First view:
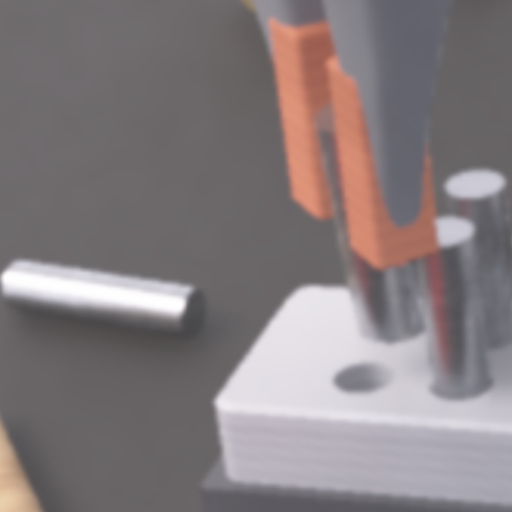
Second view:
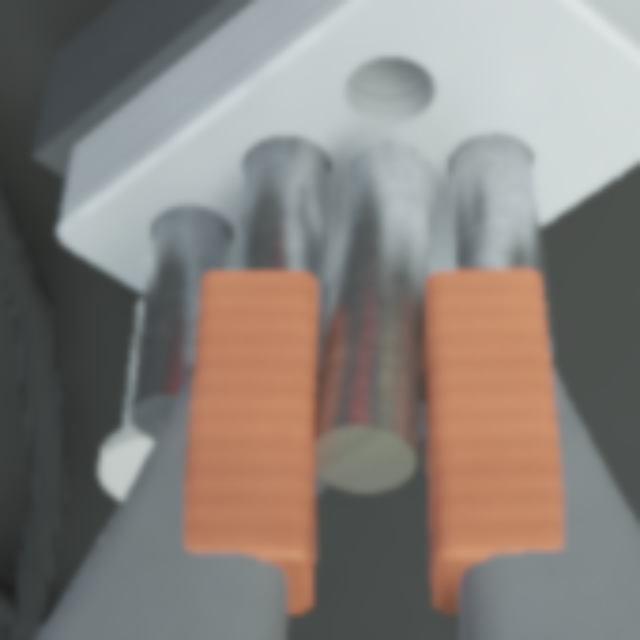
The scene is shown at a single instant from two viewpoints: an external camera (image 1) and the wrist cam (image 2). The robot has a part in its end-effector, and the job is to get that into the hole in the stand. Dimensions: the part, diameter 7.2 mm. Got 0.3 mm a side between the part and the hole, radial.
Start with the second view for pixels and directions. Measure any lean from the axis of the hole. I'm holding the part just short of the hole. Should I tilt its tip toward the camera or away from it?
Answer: Toward the camera.
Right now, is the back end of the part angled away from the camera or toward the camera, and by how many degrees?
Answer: Toward the camera, 5.8 degrees
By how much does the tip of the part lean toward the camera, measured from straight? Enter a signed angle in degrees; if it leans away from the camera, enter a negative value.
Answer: -5.8°
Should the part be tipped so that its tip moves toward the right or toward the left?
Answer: Its tip should move toward the left.
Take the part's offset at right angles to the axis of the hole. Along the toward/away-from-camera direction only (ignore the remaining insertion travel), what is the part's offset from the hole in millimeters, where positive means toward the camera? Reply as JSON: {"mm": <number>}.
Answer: {"mm": -3.9}
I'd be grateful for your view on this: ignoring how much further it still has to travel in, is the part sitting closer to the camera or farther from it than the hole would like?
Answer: farther
